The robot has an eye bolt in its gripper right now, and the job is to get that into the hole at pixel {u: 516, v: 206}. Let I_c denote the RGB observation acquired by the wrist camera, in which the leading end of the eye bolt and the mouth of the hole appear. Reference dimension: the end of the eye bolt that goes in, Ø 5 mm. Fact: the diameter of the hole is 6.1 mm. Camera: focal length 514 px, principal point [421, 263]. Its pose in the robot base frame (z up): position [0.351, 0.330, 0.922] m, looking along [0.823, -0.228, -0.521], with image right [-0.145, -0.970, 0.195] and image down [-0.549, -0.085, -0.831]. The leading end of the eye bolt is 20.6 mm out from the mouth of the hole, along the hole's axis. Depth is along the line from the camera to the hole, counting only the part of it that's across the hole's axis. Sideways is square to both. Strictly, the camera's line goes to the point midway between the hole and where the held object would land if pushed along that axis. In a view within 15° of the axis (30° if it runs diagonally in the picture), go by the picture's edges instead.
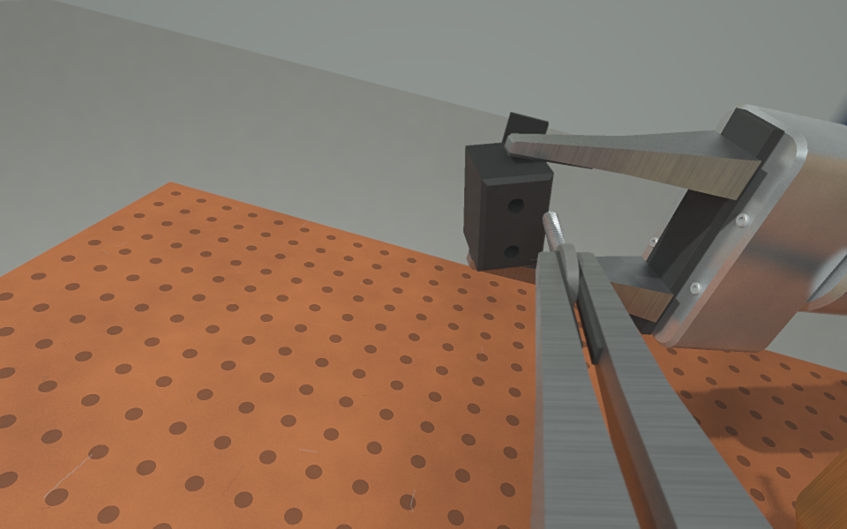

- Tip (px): [550, 217]
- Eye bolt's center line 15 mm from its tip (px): [557, 247]
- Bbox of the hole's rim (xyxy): [507, 198, 524, 213]
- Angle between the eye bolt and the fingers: 0.0 degrees
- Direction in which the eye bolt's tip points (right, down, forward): [0.04, -0.66, 0.75]
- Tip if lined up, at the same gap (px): [534, 238]
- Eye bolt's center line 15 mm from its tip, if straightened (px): [567, 244]
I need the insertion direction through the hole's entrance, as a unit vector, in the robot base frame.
[1.00, 0.00, 0.06]
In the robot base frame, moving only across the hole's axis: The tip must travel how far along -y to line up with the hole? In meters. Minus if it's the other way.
-0.003
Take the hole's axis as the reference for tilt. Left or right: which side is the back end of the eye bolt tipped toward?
Left
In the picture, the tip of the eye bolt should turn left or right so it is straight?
left
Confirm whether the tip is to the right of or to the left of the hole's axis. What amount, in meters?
Right, 0.008 m
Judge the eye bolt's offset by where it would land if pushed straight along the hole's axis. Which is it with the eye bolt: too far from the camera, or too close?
Too close to the camera, 4 mm.
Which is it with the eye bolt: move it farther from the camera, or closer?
Move it farther from the camera, 4 mm.
